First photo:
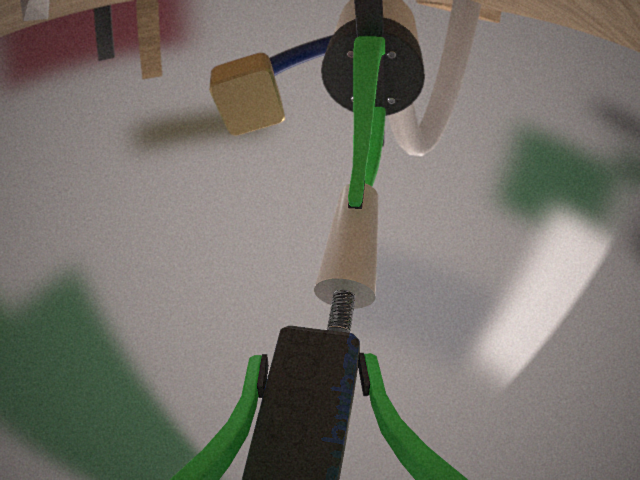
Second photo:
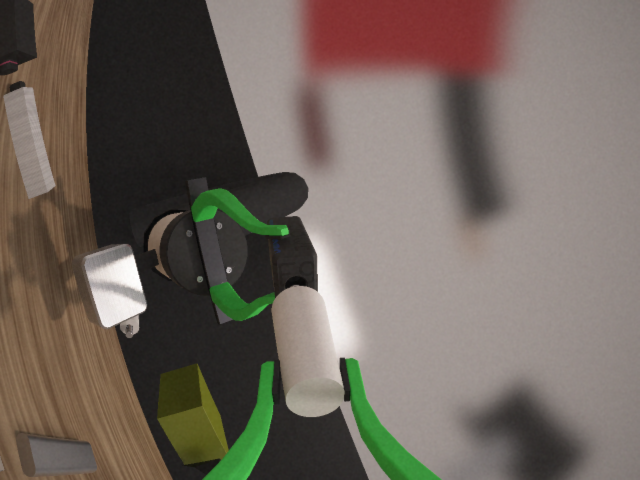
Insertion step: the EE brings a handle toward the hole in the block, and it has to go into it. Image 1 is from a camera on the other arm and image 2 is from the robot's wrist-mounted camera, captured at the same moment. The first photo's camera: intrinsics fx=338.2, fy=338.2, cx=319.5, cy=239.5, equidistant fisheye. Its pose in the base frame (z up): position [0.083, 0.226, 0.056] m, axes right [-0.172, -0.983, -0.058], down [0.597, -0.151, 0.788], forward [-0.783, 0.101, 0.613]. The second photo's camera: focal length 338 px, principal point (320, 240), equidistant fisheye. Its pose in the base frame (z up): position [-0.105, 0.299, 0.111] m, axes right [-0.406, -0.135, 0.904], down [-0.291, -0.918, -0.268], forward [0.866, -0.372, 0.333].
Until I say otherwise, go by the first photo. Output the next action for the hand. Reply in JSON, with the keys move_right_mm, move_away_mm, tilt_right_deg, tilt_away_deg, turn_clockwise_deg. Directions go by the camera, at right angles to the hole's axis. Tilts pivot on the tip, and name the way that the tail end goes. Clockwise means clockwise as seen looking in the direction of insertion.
{"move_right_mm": -1.3, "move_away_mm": 0.7, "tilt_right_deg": 0, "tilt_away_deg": 2, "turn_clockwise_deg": 0}
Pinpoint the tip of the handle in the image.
(338, 331)
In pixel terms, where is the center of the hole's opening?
(332, 340)
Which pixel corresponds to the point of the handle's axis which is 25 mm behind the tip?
(348, 267)
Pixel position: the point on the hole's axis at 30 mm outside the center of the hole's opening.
(345, 264)
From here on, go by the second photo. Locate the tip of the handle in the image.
(295, 292)
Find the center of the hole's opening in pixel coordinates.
(296, 286)
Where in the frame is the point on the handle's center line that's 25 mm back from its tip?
(301, 326)
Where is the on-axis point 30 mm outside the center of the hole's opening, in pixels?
(306, 325)
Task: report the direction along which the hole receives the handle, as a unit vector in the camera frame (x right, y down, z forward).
[-0.19, -0.35, 0.92]
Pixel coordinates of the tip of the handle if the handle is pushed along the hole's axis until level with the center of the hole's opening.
(294, 289)
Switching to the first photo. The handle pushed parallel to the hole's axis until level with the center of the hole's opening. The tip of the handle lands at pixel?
(337, 339)
